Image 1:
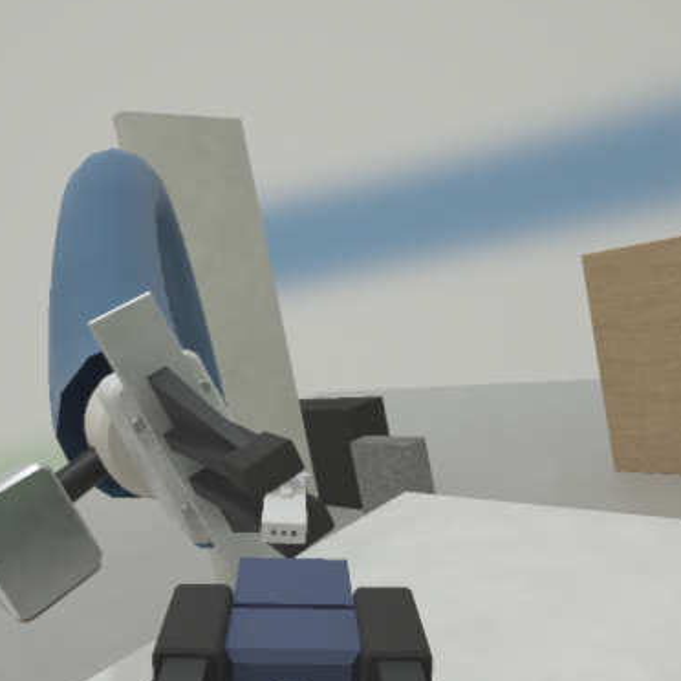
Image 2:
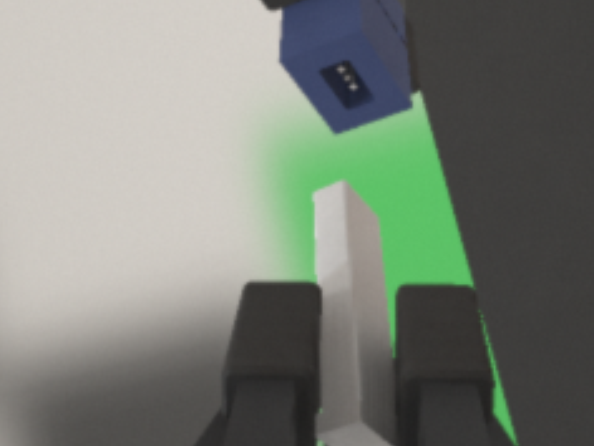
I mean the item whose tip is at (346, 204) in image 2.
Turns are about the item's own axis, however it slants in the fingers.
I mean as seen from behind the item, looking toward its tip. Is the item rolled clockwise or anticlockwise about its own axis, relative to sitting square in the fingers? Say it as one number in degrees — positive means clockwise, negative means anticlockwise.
-29
